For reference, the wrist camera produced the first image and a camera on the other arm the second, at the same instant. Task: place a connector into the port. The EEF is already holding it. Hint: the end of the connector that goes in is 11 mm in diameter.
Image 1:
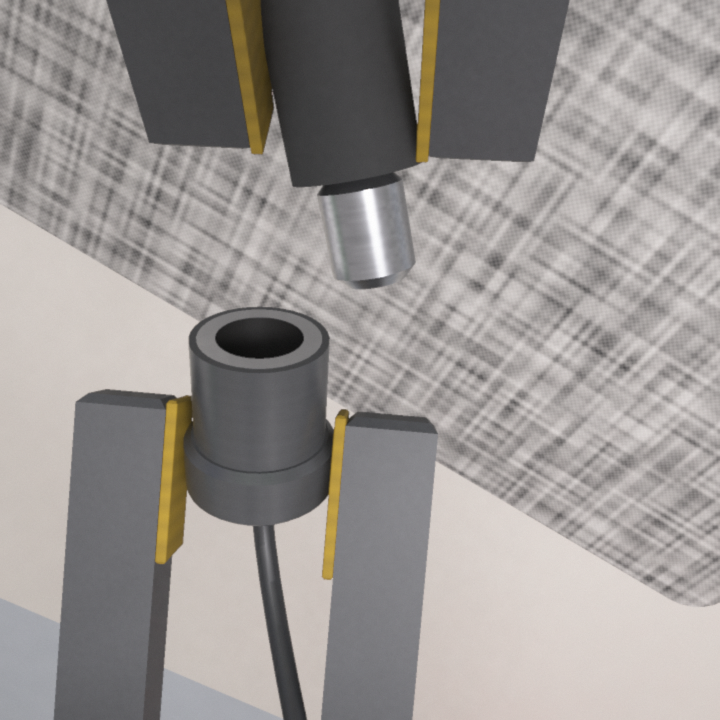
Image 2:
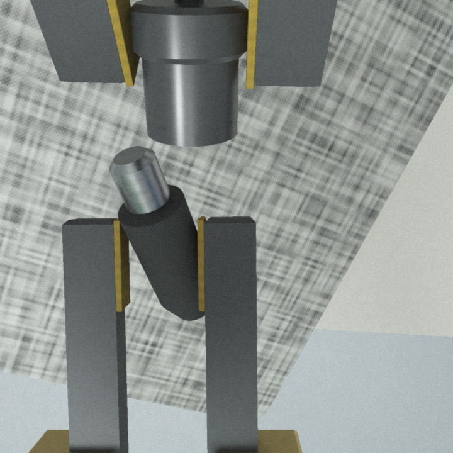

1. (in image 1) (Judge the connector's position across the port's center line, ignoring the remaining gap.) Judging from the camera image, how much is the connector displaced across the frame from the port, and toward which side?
15.0 mm toward the right
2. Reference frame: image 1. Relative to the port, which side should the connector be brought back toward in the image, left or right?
Left
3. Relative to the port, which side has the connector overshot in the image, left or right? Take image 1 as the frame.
Right
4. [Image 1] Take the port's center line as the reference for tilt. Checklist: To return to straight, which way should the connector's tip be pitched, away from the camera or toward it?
The tip should be pitched 11° away from the camera.
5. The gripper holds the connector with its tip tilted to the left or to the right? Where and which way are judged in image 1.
The tip is tilted to the right.
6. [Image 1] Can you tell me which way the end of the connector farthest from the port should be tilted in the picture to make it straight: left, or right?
Right
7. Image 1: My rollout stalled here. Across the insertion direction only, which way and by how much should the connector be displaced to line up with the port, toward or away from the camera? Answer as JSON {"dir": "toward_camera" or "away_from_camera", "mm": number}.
{"dir": "toward_camera", "mm": 3.1}
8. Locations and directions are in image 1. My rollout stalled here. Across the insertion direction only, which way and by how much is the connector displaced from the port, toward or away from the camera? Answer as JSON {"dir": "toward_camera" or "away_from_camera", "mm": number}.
{"dir": "away_from_camera", "mm": 3.1}
